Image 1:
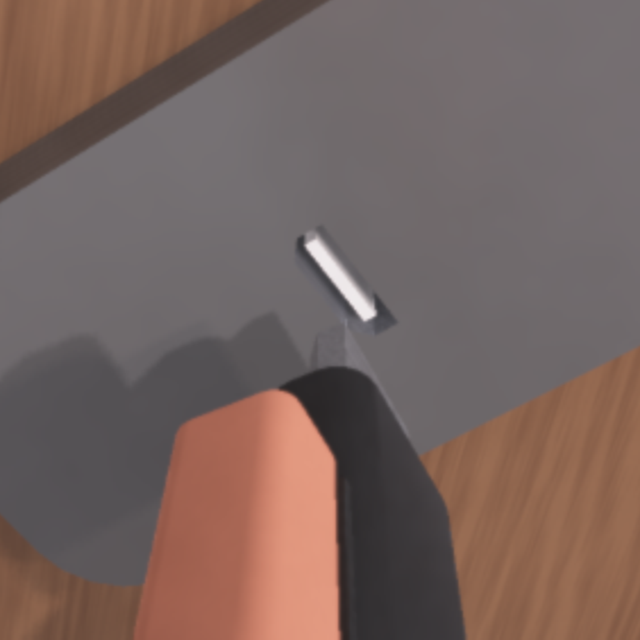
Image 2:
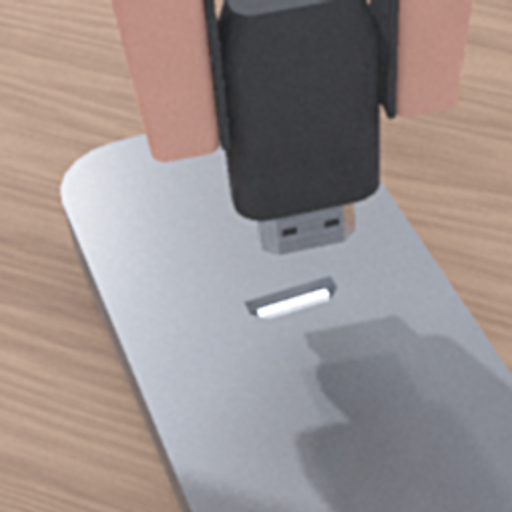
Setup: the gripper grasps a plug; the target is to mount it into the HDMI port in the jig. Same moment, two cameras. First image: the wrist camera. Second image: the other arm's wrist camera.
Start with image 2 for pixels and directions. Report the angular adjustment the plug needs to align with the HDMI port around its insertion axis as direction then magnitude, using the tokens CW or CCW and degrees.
CCW 7
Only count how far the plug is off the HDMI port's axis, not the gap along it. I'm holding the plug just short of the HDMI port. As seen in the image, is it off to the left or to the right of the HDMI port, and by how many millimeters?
To the right, 2.7 mm
